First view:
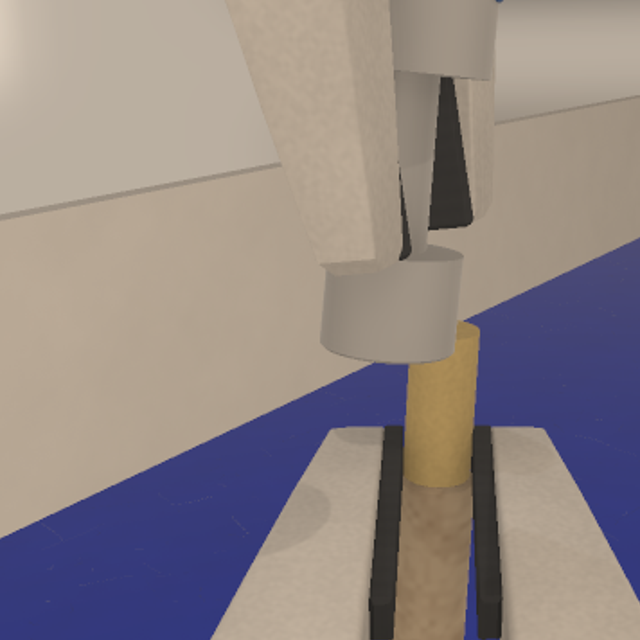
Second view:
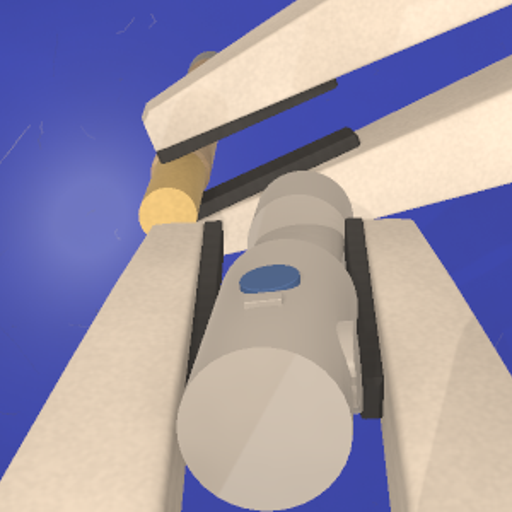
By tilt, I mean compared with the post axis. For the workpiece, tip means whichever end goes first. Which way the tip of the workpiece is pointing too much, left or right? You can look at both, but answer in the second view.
It points too much to the right.
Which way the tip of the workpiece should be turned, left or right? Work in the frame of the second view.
It should be turned to the left.
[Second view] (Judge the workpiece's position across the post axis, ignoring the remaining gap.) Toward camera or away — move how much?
3.2 mm away from the camera.
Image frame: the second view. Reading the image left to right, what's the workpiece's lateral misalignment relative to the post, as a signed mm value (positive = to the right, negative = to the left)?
+19.6 mm
